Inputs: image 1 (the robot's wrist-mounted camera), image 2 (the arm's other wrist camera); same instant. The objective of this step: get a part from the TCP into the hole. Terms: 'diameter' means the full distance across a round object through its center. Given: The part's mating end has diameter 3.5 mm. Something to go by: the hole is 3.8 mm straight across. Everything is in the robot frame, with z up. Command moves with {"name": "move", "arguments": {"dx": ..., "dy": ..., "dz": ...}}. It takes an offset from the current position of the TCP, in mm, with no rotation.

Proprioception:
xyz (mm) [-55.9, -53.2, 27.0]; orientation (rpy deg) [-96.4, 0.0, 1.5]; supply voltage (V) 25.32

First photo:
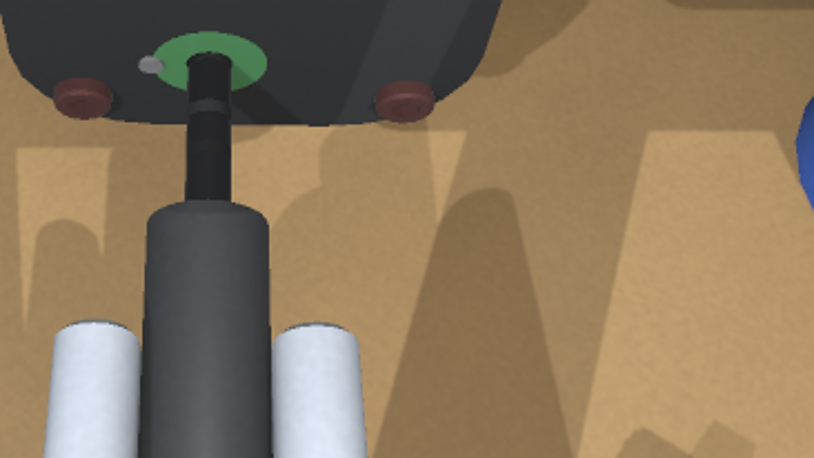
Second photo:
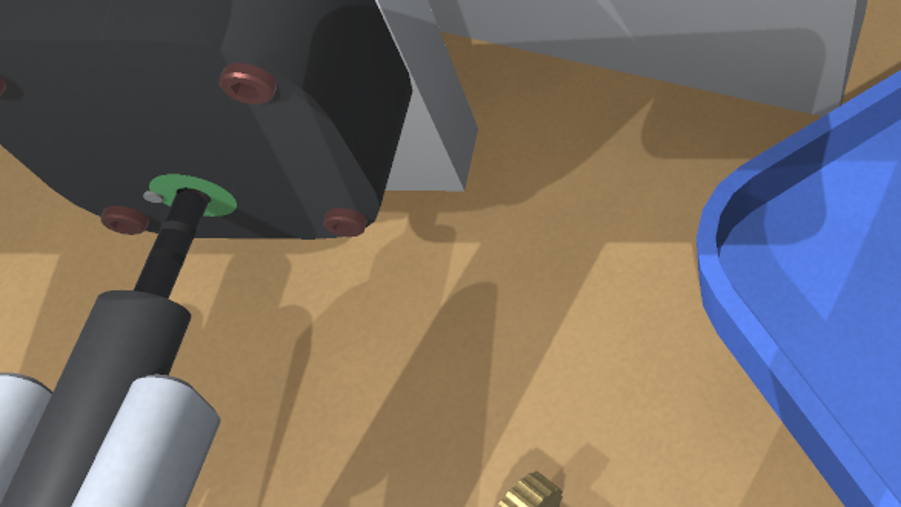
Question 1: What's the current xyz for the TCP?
[-55.9, -53.2, 27.0]
